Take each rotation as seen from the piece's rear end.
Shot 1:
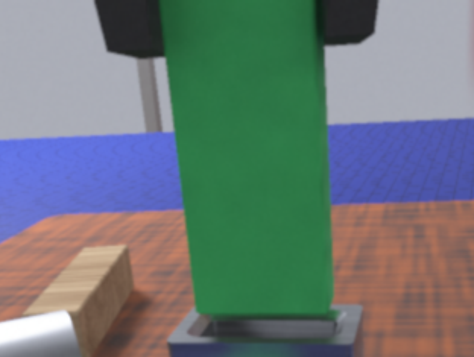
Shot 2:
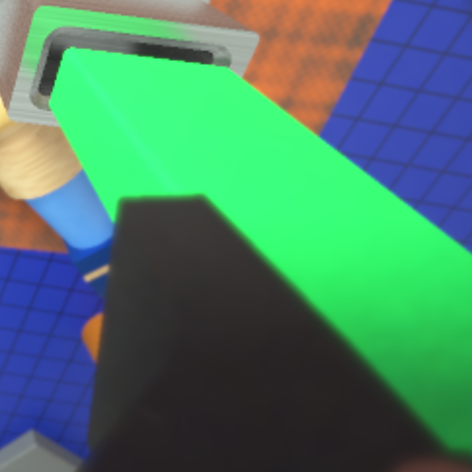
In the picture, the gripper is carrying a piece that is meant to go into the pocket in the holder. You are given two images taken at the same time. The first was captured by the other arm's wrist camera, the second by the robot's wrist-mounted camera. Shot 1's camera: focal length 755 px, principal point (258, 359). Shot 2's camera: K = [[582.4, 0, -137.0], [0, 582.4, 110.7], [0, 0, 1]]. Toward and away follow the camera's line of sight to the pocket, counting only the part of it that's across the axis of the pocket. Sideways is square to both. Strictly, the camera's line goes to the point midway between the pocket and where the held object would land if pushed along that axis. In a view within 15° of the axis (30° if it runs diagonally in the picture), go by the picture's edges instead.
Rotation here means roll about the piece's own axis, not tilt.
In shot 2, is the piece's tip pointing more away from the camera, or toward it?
away

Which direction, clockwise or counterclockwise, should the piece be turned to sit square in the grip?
counterclockwise
